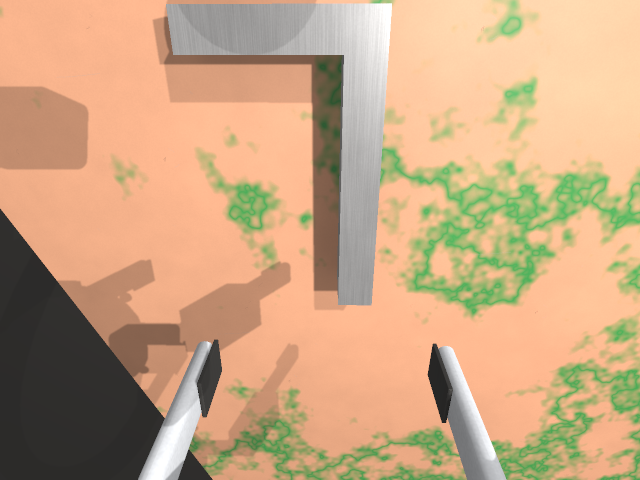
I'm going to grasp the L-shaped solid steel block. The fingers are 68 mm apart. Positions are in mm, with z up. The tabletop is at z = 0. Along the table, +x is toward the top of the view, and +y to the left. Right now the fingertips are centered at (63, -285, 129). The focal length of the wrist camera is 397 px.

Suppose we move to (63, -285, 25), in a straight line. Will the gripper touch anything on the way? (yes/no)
no
